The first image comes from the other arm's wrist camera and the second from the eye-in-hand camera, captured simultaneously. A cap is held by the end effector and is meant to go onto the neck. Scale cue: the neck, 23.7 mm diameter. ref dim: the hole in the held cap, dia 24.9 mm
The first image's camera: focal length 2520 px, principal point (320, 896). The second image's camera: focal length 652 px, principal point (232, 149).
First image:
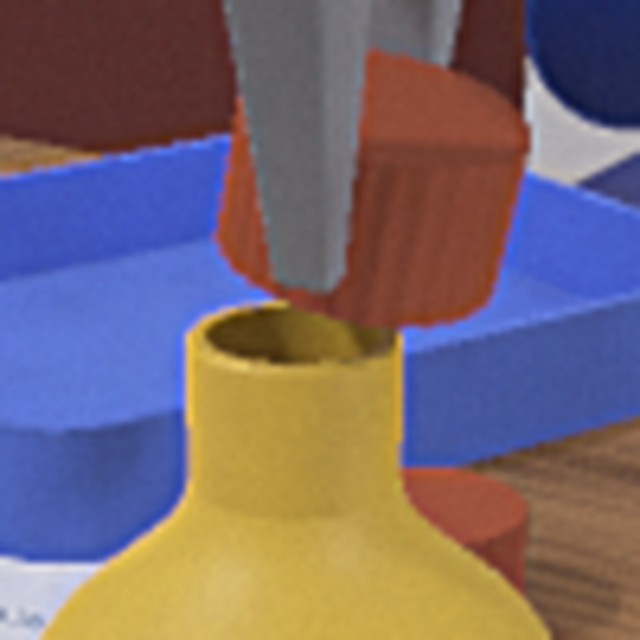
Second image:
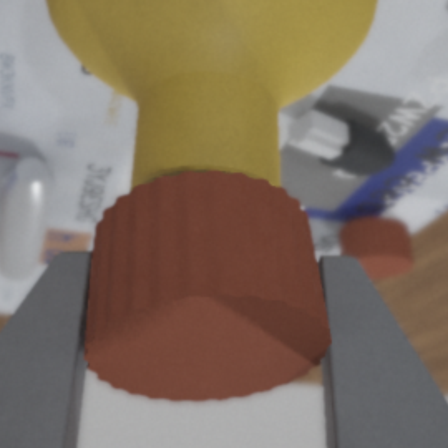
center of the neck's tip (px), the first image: (294, 334)
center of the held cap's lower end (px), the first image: (355, 260)
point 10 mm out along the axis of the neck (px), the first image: (293, 242)
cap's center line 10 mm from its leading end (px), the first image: (374, 171)
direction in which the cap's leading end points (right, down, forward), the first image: [-0.18, 0.76, 0.62]
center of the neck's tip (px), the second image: (205, 203)
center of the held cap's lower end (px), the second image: (203, 239)
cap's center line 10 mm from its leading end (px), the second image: (206, 303)
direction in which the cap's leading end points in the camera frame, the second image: [-0.07, -0.75, 0.66]
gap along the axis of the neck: 8.7 mm
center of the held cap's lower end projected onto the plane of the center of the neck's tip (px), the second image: (205, 184)
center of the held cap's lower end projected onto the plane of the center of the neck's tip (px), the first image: (354, 339)
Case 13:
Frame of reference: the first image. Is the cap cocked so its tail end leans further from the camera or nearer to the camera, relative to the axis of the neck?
nearer
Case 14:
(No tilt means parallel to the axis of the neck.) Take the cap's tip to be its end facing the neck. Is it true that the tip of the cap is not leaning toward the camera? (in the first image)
Yes
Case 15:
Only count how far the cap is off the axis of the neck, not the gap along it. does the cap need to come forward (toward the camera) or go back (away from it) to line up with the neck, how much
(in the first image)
back, 1.8 mm
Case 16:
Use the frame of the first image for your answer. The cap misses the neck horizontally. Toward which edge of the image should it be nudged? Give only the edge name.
left
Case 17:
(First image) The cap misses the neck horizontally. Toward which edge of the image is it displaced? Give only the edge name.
right
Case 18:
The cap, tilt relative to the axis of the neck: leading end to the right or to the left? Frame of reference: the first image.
left
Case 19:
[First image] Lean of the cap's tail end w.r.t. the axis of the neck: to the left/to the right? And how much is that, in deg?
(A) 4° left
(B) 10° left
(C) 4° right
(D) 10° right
D
